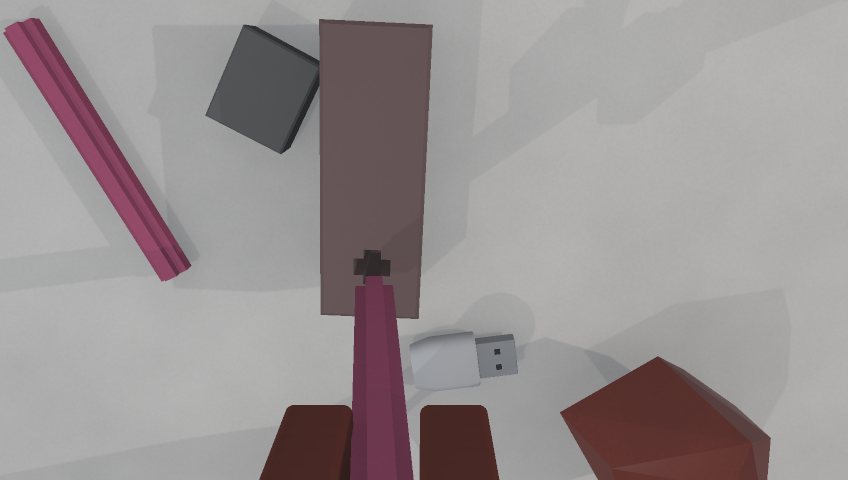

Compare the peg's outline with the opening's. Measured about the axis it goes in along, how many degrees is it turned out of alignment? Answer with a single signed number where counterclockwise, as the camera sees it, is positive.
+3 degrees
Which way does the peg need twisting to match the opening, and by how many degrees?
Clockwise, 3°
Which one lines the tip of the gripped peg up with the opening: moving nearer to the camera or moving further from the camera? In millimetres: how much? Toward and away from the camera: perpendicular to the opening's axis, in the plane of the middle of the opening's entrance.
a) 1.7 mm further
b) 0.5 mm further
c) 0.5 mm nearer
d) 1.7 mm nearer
d
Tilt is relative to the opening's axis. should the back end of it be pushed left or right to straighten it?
left
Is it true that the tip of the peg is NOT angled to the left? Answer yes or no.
no
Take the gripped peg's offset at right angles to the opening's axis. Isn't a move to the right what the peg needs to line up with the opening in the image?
No
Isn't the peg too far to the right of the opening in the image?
Yes
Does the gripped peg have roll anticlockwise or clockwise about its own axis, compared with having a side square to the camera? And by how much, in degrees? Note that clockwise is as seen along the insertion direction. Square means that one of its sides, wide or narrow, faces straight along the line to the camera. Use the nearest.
Clockwise, 1°
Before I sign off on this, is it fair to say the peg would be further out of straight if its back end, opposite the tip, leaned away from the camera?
Yes
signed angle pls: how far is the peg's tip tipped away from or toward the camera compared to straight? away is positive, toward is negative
-3°
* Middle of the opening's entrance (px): (372, 267)
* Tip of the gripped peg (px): (374, 293)
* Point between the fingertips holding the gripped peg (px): (387, 440)
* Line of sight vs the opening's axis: 20°
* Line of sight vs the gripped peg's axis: 26°
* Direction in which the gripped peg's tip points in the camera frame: [-0.09, -0.36, 0.93]
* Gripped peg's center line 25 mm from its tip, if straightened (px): (364, 341)
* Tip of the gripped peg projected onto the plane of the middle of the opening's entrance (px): (378, 275)
